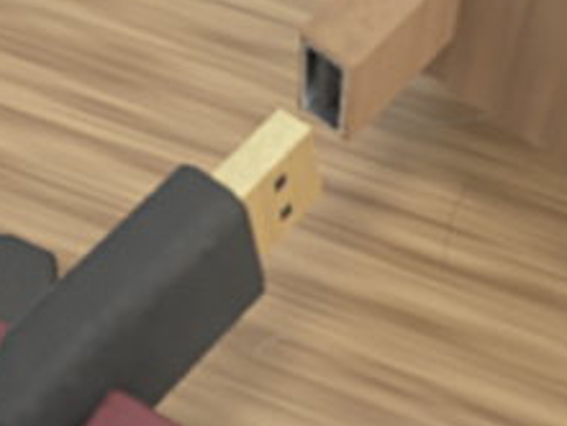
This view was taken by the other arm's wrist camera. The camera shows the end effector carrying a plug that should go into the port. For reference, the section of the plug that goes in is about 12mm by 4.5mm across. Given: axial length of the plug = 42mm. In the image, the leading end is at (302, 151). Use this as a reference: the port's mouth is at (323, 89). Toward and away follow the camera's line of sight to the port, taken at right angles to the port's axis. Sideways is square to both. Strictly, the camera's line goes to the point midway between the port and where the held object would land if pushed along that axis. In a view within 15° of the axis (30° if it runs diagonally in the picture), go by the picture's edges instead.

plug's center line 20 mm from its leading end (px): (173, 281)
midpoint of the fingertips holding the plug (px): (83, 384)
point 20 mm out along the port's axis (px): (201, 209)

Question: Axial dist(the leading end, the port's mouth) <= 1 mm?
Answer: no
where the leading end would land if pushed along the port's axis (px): (351, 102)

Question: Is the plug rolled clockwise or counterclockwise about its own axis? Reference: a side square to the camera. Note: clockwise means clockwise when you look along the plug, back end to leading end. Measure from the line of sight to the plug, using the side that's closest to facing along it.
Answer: counterclockwise

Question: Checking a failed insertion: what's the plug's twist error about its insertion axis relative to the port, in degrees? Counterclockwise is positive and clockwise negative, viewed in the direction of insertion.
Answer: 9°

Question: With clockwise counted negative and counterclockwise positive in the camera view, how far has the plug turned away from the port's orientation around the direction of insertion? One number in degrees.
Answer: +9°

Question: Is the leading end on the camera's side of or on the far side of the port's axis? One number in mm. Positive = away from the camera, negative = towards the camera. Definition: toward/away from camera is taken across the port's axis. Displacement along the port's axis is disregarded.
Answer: -2.7

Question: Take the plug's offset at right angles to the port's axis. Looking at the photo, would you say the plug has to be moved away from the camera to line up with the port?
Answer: Yes
